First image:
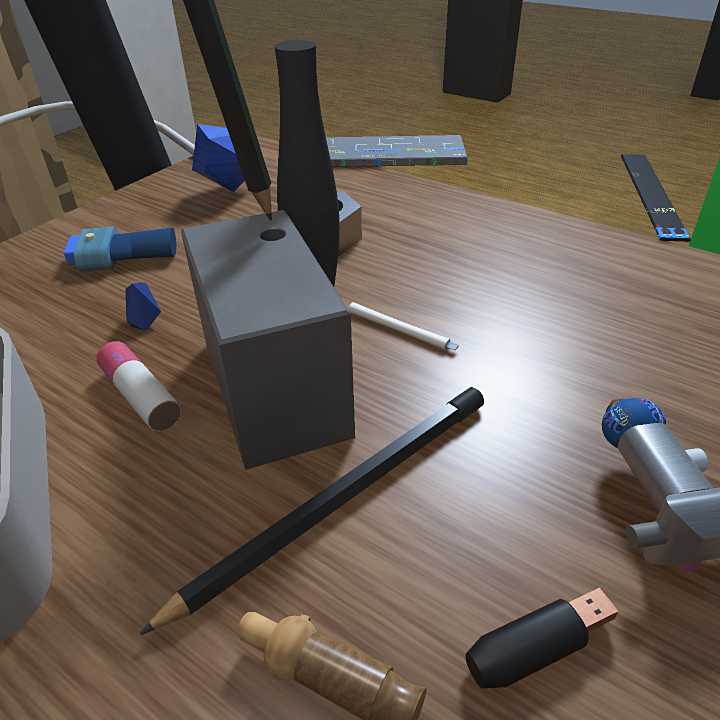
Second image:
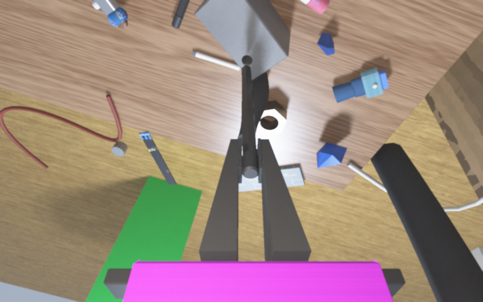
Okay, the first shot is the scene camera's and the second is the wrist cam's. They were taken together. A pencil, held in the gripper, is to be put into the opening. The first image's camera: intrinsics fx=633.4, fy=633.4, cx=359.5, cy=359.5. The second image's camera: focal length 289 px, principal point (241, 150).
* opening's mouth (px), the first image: (272, 234)
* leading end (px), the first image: (270, 220)
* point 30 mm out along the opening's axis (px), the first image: (263, 159)
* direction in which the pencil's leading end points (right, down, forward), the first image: [0.20, 0.74, 0.65]
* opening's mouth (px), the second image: (247, 60)
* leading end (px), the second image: (246, 63)
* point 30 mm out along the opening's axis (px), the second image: (242, 76)
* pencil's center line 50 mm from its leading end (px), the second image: (247, 88)
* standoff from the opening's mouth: 6 mm
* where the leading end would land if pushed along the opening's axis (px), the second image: (247, 60)
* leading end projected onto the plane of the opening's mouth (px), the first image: (272, 234)

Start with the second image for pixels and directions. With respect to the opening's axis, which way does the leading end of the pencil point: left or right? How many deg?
left, 7°

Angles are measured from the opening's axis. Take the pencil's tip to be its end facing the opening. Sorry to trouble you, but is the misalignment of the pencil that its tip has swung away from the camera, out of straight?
Yes

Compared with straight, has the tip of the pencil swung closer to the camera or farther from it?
farther

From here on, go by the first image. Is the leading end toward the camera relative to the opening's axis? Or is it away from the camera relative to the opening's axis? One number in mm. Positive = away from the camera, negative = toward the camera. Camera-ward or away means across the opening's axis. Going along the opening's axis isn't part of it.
0
